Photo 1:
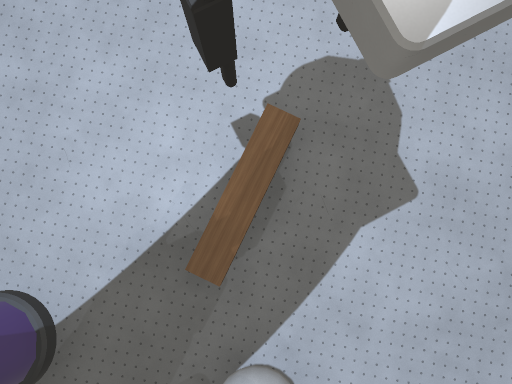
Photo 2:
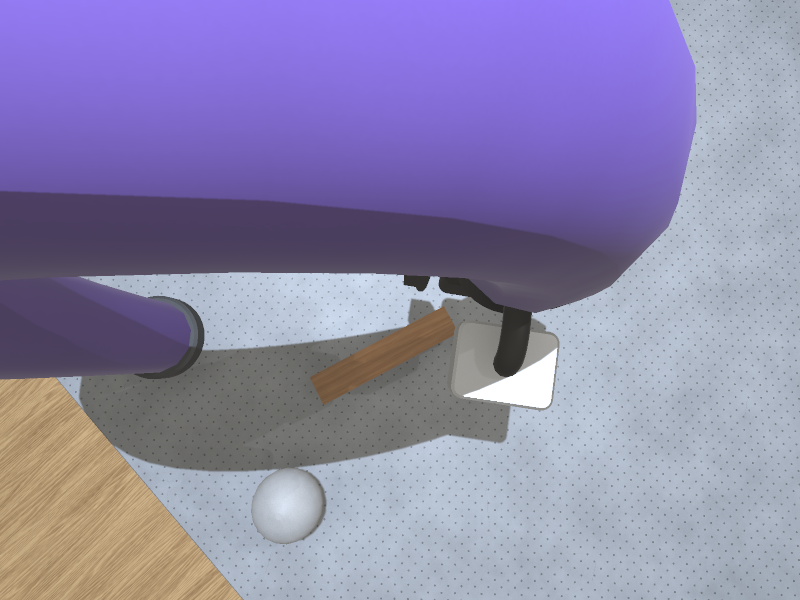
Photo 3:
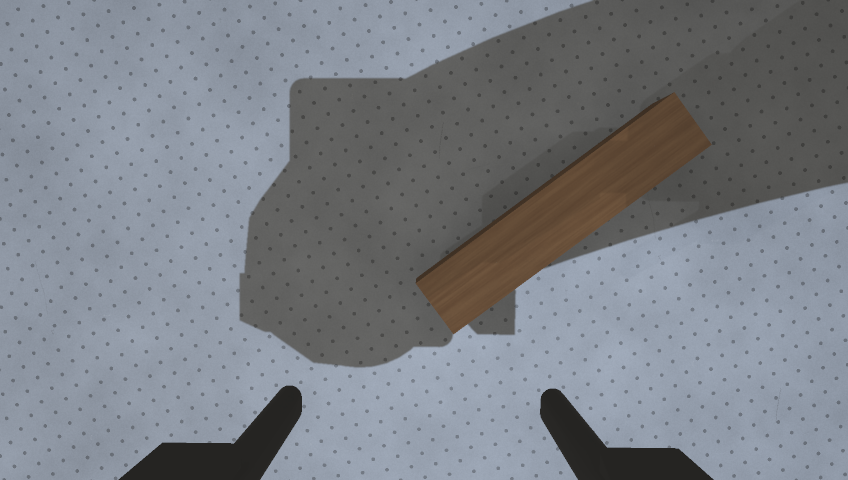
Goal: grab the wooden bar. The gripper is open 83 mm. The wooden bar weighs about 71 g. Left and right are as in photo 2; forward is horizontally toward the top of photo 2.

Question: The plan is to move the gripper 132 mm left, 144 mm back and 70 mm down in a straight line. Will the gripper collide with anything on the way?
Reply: No
